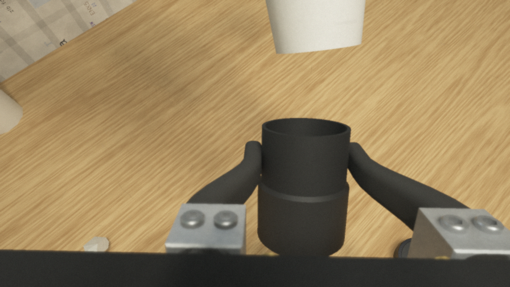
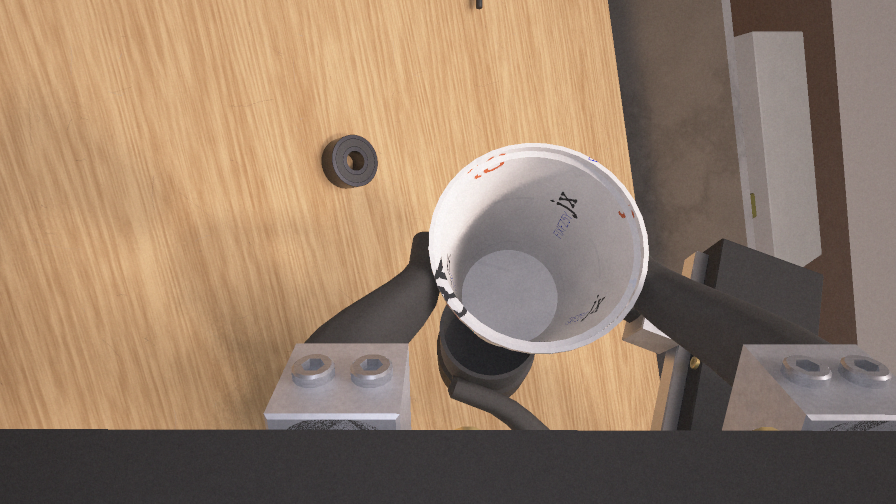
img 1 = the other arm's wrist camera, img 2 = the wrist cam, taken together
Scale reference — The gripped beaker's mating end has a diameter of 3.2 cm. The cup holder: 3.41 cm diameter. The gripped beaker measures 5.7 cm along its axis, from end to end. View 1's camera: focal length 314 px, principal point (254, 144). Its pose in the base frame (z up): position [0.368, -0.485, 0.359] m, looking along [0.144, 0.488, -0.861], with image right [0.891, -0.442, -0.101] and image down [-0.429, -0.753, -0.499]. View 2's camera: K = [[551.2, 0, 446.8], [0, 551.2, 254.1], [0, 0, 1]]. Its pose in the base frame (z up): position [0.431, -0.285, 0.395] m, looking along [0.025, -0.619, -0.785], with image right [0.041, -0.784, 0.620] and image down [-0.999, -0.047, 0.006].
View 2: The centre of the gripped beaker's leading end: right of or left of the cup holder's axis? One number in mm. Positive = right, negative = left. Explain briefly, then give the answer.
Tip at (509, 296), cup holder at (490, 328)
Gap along the axis ≈ 31.3 mm
Pushed straight in, it lands at (500, 324)
Its miss has a component of 9.0 px right
Scale that way ≈ 2.75 px/mm
Offset = 9.0 / 2.75 = 3.3 mm
=> +3.3
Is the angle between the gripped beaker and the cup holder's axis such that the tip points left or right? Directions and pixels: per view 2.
left
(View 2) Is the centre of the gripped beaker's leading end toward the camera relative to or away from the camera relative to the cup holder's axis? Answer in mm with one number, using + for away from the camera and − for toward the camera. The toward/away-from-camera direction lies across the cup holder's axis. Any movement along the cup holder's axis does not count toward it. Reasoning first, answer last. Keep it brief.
View 2: tip at (509, 296), cup holder at (490, 328)
View 1: tip at (317, 48), cup holder at (305, 126)
Let g be the gap along the axis, d the offset away from view 2's camera, and s the offset to the right in view 2
s ≈ 3.3 mm
In view 2 it looks 11.2 mm out along the axis: 0.28 g + 0.96 d - 0.03 s = 11.2
In view 1 it looks 30.0 mm out along the axis: 0.98 g + 0.04 d - 0.21 s = 30.0
Solving: g = 31.2 mm, d = 2.7 mm
=> +2.7
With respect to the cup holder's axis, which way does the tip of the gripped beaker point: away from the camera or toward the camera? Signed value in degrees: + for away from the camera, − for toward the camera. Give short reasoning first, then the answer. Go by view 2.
If it were straight, the gripped beaker would be seen about 20° from end-on
It's seen about 13° from end-on
Its back end leans 20 - 13 = 7° toward the camera, so its tip points away from the camera
=> +7
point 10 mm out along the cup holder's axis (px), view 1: (306, 102)
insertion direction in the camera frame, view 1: [0.00, 0.96, 0.27]
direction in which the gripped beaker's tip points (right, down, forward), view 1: [0.12, 0.94, 0.32]
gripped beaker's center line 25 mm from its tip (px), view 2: (519, 277)
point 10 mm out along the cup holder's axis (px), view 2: (492, 320)
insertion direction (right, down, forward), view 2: [0.00, 0.40, 0.92]
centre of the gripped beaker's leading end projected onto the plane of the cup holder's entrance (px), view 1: (313, 127)
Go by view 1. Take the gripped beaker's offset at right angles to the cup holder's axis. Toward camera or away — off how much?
2.7 mm toward the camera.
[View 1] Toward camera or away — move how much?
2.7 mm away from the camera.
